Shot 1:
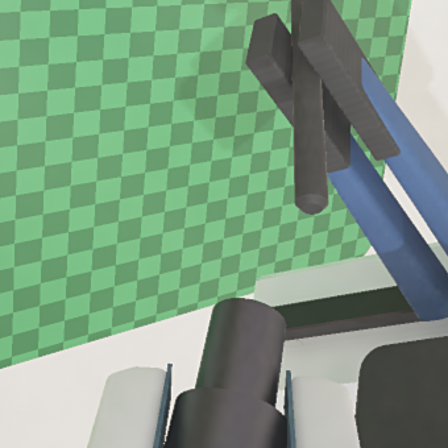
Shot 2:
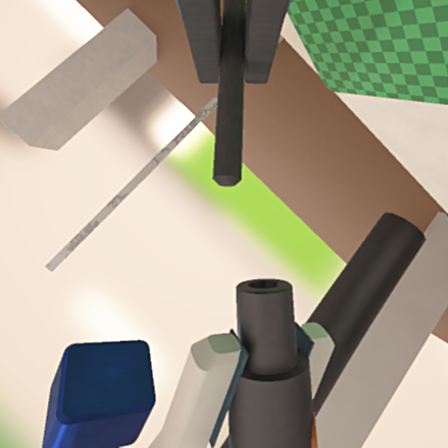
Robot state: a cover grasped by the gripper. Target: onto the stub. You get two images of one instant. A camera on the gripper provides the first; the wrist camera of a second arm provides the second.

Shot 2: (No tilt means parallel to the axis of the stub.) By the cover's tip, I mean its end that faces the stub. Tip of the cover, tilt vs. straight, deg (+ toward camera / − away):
9°

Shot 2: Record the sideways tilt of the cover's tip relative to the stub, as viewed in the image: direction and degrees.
Left, 4°

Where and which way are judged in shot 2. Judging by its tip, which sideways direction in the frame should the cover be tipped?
Right

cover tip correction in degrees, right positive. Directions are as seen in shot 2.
4

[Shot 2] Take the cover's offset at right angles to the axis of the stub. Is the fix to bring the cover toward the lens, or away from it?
Toward the lens, 6 mm.

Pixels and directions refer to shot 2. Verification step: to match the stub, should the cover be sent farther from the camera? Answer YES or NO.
NO

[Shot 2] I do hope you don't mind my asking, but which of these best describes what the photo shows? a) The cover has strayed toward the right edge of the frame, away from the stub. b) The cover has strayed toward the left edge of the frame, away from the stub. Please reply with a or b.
a

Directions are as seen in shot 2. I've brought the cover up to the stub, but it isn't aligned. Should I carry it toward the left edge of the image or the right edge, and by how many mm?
The left edge, 7 mm
